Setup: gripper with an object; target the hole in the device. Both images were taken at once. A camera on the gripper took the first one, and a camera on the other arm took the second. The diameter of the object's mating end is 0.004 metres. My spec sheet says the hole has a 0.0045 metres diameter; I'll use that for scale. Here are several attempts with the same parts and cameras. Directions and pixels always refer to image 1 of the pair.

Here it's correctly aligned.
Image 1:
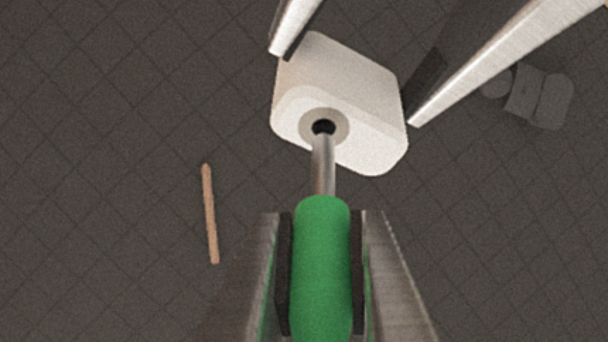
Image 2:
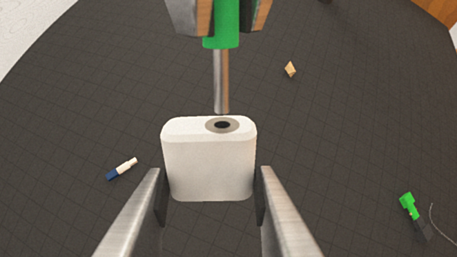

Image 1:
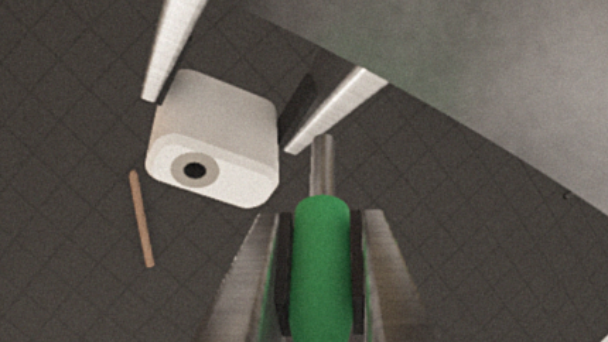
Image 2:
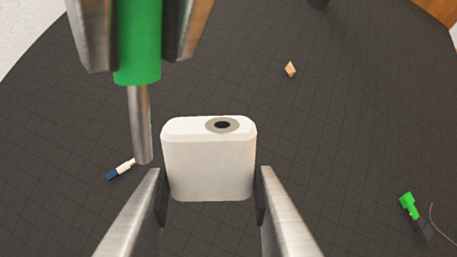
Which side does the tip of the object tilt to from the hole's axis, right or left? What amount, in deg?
Right, 6°
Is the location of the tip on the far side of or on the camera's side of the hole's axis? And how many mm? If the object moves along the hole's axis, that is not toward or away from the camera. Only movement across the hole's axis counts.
Camera's side, 9.5 mm

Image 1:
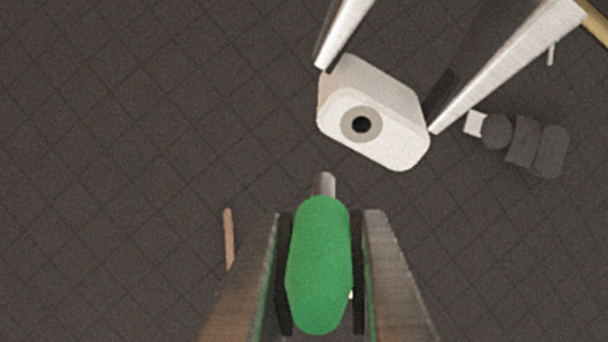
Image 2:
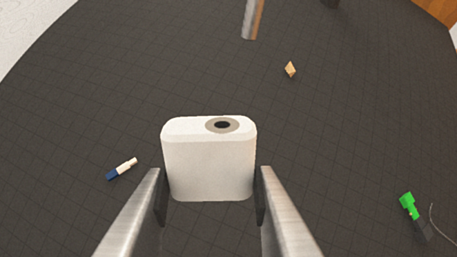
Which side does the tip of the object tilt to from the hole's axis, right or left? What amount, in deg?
0°
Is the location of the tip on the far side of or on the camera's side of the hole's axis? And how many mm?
Camera's side, 0.6 mm

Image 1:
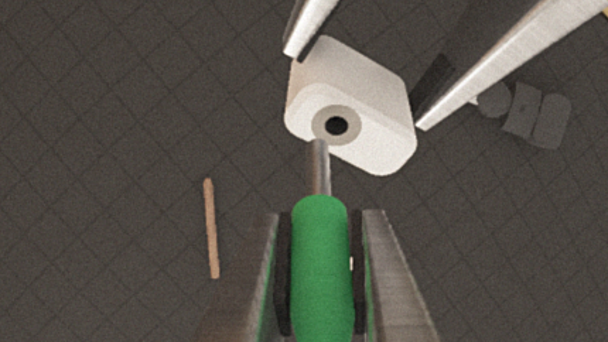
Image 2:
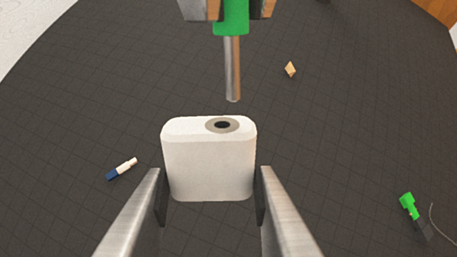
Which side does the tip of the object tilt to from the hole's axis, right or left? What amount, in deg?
Left, 2°
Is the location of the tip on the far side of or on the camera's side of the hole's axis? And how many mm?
Camera's side, 0.2 mm
